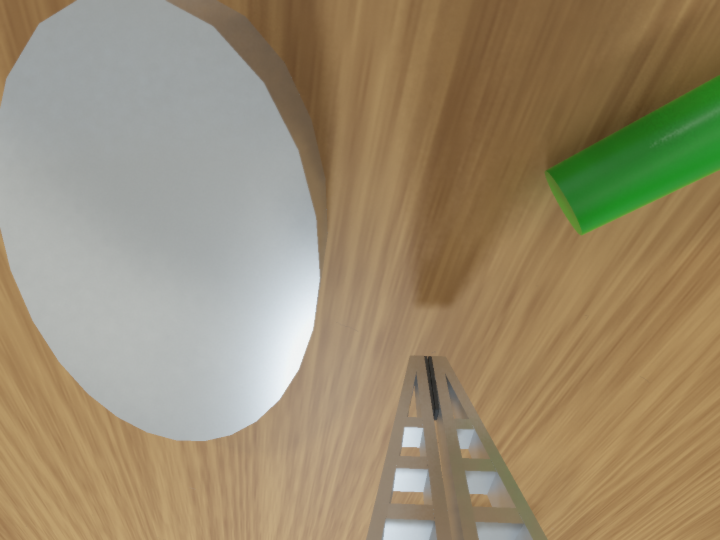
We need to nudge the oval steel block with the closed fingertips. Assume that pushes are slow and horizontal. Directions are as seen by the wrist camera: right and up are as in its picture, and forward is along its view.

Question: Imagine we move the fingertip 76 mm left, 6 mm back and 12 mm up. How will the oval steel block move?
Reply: It slides, and turns clockwise by about 35° (seen from above).

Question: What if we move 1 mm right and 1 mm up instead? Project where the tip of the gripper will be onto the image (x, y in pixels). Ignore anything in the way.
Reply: [428, 357]

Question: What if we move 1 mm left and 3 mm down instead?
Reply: [422, 372]
